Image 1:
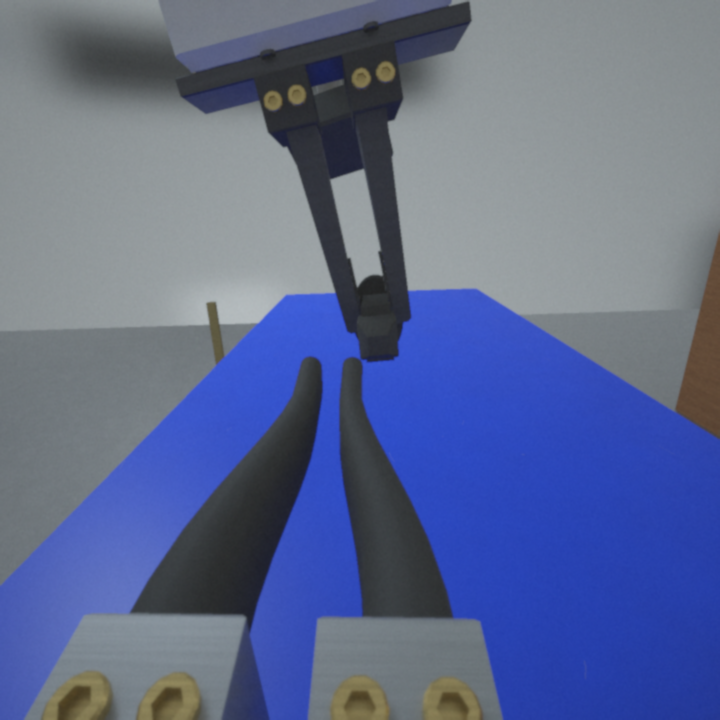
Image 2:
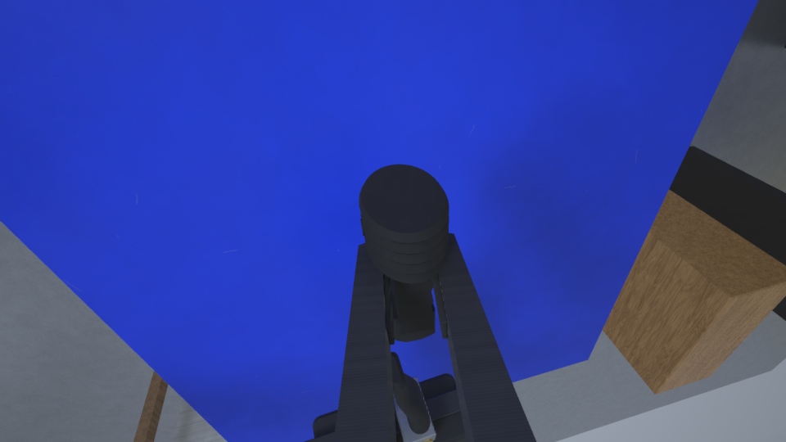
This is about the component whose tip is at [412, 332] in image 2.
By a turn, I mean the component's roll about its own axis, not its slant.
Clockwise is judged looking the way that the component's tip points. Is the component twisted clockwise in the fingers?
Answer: No

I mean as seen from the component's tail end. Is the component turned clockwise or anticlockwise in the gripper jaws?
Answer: Anticlockwise

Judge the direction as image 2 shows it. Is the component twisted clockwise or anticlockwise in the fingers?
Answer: Anticlockwise
